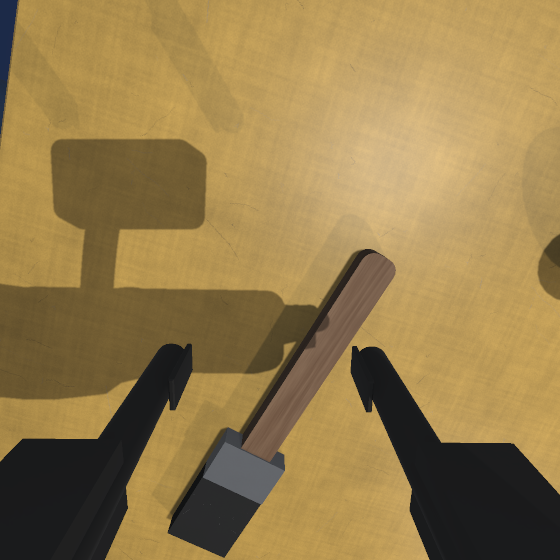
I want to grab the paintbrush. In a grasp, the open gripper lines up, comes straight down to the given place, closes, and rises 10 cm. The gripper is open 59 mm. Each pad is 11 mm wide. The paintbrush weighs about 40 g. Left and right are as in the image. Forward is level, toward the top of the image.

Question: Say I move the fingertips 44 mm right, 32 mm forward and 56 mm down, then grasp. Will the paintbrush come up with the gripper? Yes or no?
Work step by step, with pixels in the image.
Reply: Open fingertips: [301, 246] and [420, 248]
Their height above the table: 5 mm
Way in: clear.
The fingers overlap it by 7 mm from their tips.
They only catch its edge, so the first finger pushes it aside.
Answer: No
